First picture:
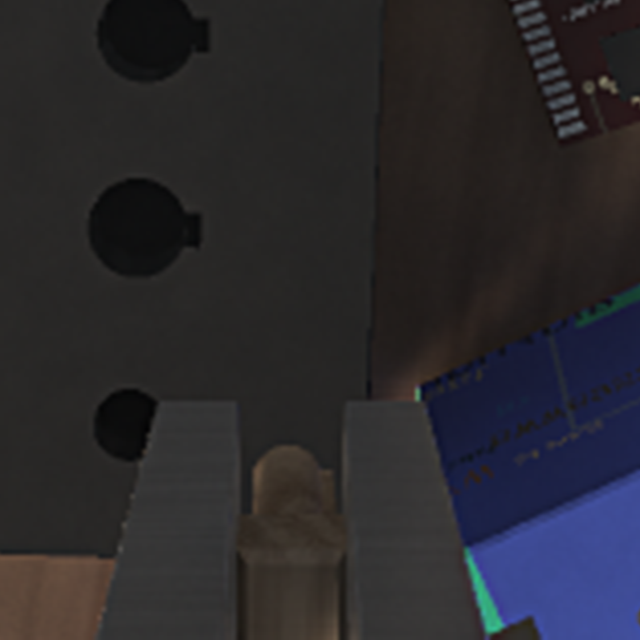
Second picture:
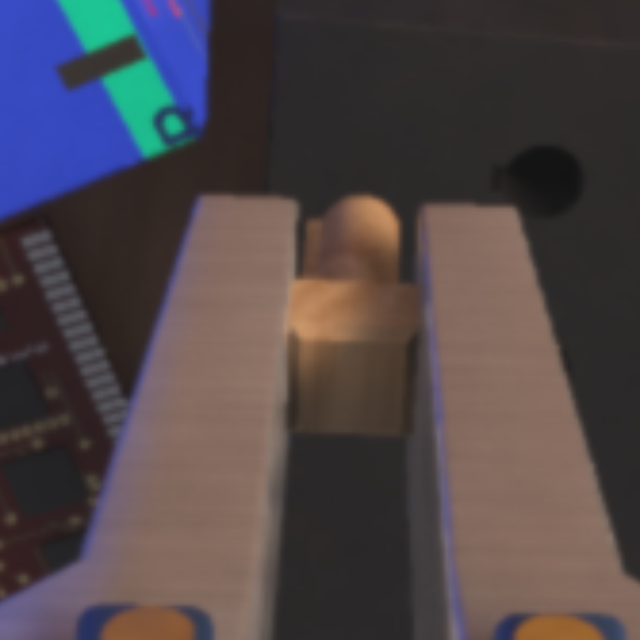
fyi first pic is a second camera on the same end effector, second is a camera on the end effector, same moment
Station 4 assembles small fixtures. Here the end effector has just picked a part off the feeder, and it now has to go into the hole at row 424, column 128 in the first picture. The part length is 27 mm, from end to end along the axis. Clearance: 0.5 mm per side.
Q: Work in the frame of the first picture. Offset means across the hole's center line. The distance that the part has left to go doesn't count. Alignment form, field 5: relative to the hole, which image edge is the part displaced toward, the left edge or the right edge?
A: Right edge
